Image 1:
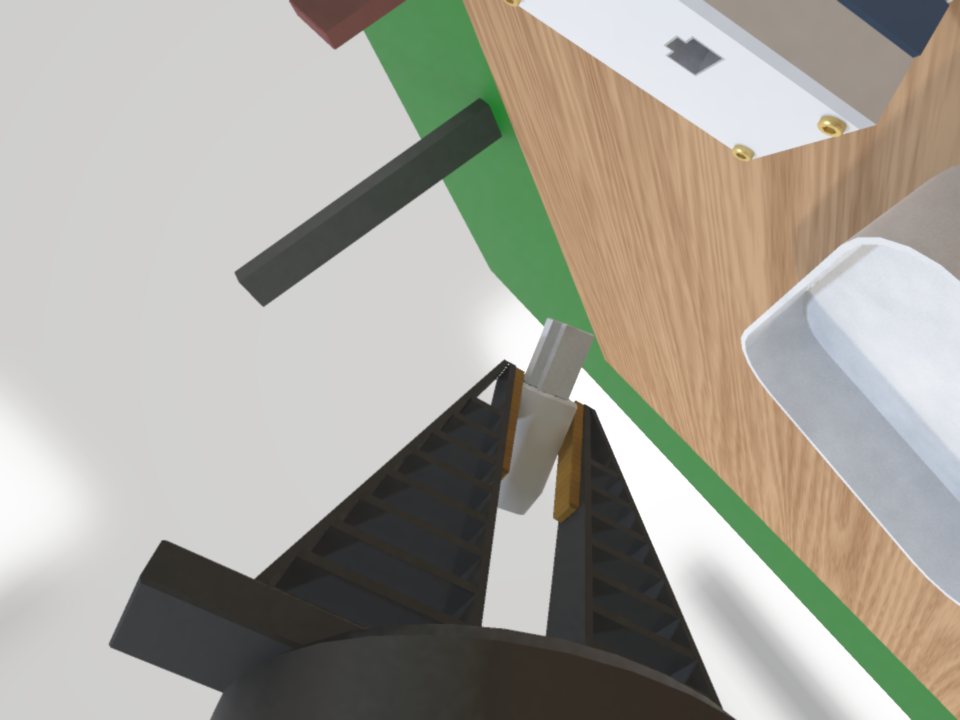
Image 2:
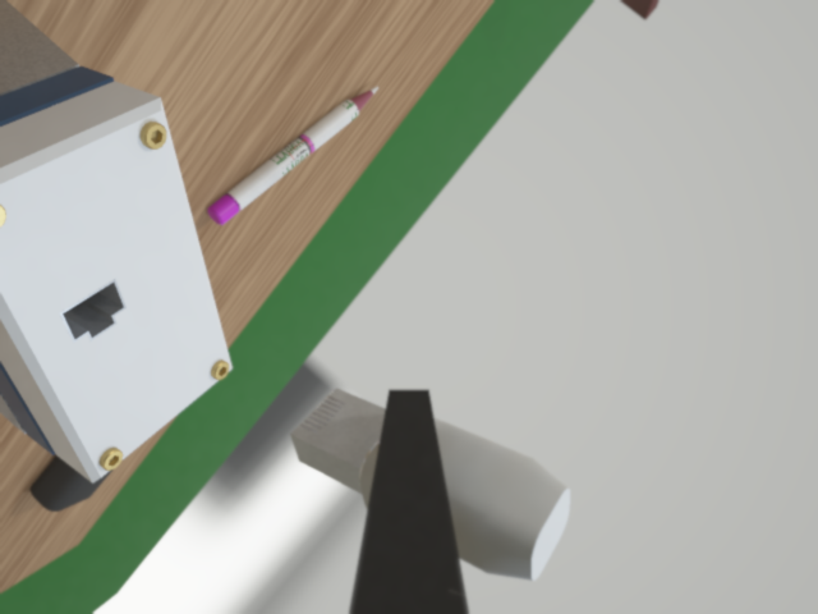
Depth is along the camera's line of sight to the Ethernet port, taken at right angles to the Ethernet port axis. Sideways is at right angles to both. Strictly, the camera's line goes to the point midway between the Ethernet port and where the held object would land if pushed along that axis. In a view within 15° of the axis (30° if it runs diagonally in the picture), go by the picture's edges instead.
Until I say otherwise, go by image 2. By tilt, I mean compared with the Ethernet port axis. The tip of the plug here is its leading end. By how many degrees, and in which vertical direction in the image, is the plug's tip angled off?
4° down
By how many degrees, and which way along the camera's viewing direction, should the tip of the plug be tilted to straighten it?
7° toward the camera
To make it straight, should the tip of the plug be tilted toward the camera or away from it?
The tip should be tilted 7° toward the camera.
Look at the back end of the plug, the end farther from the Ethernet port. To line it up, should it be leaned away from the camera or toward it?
Away
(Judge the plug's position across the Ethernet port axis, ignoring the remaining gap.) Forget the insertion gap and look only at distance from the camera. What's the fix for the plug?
Move it away from the camera.
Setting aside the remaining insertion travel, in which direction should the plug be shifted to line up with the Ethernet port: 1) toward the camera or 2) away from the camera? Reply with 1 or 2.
2
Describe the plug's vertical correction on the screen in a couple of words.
Move it down
